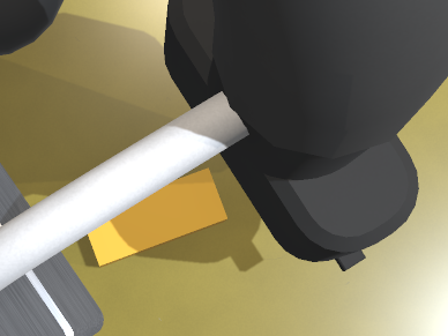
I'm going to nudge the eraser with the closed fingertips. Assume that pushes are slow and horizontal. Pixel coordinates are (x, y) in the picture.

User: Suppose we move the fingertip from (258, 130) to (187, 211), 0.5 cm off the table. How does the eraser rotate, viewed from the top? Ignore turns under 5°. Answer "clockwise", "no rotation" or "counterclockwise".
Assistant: clockwise
